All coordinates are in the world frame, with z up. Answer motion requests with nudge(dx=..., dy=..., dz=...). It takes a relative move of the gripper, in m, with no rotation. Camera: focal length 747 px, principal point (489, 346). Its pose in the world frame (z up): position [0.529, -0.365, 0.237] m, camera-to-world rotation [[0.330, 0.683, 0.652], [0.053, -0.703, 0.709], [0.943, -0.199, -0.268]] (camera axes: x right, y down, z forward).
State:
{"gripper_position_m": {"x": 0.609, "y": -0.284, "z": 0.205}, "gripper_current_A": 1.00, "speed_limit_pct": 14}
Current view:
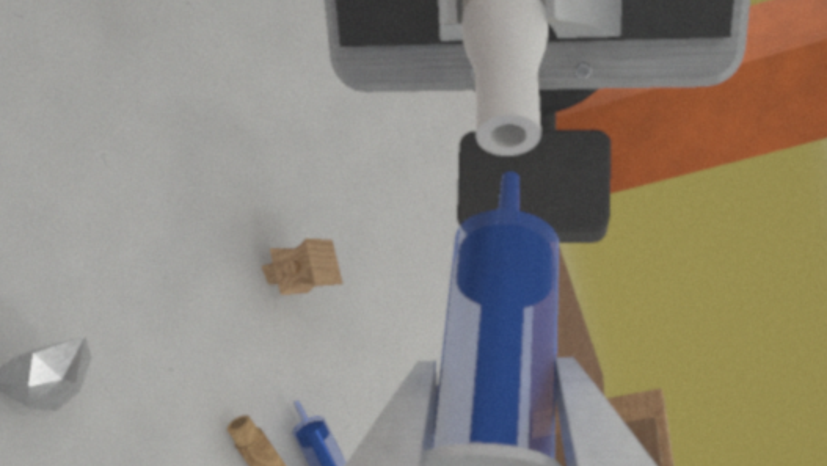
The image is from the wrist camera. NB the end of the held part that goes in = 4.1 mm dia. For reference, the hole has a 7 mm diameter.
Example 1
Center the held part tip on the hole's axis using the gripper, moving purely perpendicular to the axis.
nudge(dx=0.000, dy=0.000, dz=0.000)
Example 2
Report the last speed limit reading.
14%
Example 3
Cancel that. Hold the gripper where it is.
nudge(dx=0.000, dy=0.000, dz=0.000)
